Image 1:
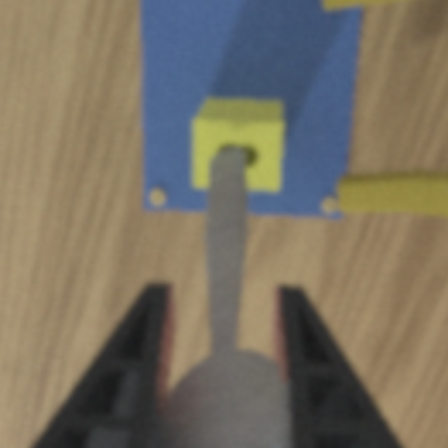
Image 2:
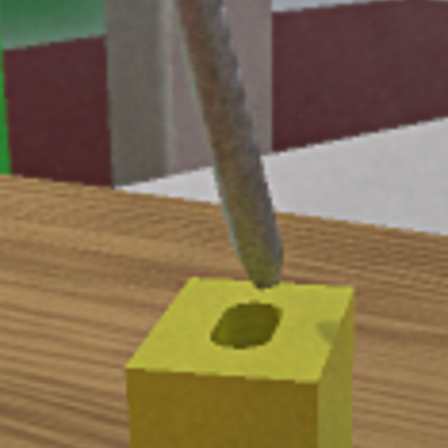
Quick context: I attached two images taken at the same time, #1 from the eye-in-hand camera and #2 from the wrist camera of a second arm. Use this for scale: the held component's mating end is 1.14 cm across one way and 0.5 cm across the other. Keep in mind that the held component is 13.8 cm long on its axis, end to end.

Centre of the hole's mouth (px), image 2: (247, 324)
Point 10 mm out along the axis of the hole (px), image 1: (235, 163)

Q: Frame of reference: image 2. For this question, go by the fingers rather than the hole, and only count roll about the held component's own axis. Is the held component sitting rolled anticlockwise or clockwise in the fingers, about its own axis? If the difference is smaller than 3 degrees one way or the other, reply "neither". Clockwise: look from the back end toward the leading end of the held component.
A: Anticlockwise
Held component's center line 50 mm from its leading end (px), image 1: (226, 236)
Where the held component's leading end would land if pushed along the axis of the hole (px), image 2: (265, 316)

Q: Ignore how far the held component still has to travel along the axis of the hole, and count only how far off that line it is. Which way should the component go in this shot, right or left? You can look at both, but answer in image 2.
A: It should go left.
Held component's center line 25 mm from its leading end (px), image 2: (212, 69)
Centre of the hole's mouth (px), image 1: (237, 156)
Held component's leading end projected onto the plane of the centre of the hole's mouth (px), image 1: (228, 150)

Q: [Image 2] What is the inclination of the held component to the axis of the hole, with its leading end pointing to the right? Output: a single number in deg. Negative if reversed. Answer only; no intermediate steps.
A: 12

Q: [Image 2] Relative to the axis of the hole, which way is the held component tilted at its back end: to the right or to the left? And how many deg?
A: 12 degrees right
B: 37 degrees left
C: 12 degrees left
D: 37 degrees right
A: C

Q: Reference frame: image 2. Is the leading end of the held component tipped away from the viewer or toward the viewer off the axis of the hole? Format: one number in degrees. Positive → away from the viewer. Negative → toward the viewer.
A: 0
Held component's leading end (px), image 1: (227, 153)

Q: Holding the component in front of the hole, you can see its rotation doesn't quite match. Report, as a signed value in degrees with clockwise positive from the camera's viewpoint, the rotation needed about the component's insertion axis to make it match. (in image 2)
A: +22 degrees
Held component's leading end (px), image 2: (264, 278)
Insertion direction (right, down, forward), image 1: [0.04, -0.42, 0.91]
